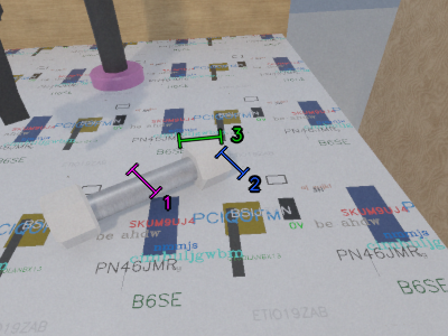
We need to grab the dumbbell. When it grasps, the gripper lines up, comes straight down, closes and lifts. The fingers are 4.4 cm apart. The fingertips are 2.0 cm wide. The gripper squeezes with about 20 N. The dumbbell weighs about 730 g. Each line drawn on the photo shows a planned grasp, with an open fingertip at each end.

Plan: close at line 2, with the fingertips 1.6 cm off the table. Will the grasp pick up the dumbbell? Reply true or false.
false
